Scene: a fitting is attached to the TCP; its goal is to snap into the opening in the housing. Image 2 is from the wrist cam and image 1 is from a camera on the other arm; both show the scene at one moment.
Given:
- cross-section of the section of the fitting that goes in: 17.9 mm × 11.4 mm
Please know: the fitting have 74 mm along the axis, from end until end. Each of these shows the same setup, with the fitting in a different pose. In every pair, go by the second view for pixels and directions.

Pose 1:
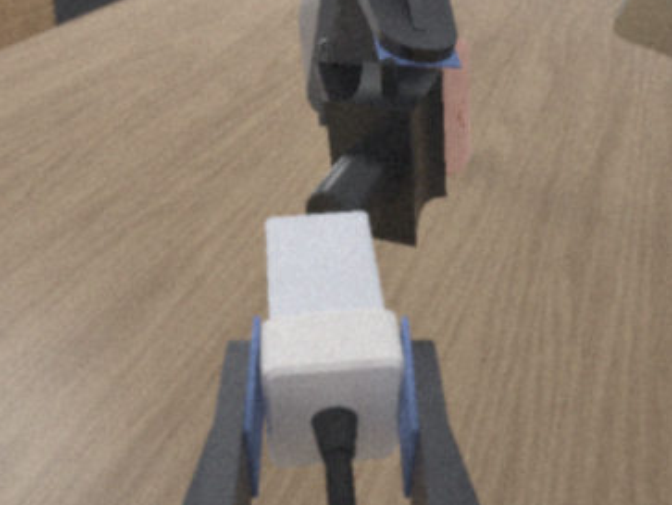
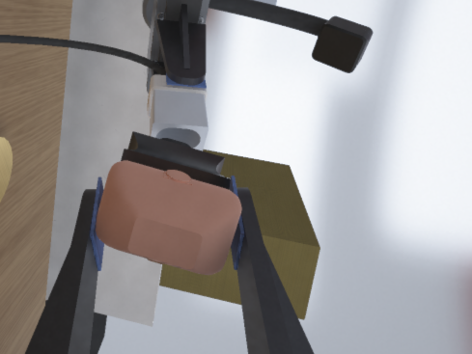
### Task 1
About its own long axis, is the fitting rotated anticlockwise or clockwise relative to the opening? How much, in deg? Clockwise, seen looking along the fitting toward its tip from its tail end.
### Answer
clockwise, 7.4 deg
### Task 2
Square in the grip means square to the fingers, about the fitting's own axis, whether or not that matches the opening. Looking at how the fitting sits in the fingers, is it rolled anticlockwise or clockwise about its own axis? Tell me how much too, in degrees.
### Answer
clockwise, 16.2 deg
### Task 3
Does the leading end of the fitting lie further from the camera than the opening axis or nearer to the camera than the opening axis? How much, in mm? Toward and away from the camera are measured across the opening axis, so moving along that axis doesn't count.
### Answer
nearer, 4.1 mm
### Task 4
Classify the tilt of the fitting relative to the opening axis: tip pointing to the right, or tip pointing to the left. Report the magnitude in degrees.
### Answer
right, 1.8 deg
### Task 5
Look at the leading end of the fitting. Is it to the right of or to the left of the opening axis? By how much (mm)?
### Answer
left, 2.5 mm
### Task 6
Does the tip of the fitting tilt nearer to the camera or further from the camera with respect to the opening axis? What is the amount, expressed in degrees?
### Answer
further, 32.0 deg
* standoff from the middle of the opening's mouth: 11.3 mm

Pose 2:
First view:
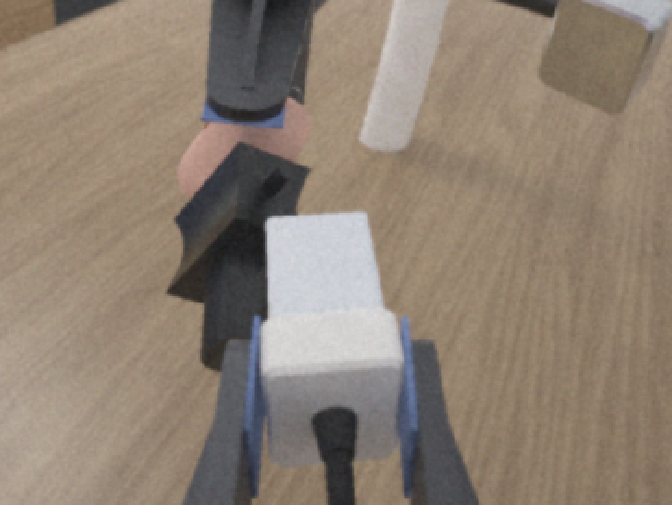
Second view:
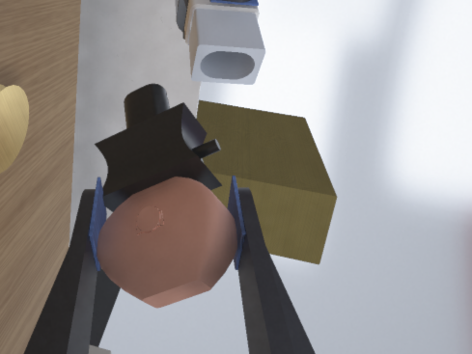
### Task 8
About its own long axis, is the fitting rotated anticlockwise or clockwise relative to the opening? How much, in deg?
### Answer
anticlockwise, 32.9 deg
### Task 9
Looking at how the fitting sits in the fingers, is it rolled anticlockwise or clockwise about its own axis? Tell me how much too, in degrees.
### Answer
anticlockwise, 26.8 deg
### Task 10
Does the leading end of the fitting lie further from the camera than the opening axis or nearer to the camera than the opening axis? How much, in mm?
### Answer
further, 13.1 mm
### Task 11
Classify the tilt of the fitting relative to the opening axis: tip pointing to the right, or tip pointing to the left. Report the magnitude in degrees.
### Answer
left, 8.8 deg
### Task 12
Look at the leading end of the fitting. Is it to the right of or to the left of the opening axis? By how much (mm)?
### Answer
left, 32.3 mm
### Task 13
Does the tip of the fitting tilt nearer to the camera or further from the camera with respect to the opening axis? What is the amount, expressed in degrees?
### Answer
further, 1.3 deg
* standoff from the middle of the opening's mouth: 1.7 mm

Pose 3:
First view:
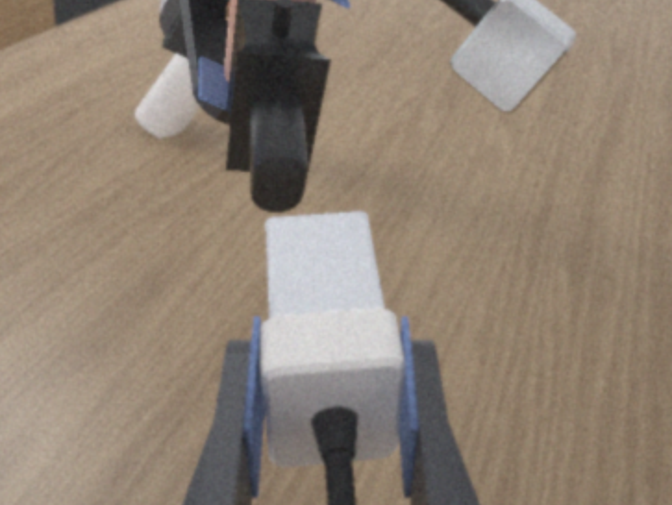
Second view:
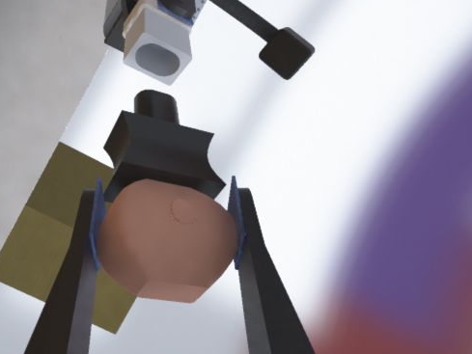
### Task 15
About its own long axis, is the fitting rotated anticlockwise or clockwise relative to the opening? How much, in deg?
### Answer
anticlockwise, 8.9 deg
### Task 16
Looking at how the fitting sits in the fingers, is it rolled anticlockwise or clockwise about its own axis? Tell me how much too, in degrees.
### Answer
clockwise, 24.2 deg
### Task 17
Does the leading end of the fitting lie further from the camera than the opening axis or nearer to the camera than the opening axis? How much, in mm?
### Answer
further, 6.8 mm
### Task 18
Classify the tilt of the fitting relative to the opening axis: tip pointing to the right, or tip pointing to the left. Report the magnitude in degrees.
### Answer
left, 3.1 deg
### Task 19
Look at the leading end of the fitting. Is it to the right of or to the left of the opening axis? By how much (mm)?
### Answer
left, 1.2 mm
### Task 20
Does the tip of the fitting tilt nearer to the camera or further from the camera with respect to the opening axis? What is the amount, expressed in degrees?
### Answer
nearer, 1.8 deg
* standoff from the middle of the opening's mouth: 19.0 mm
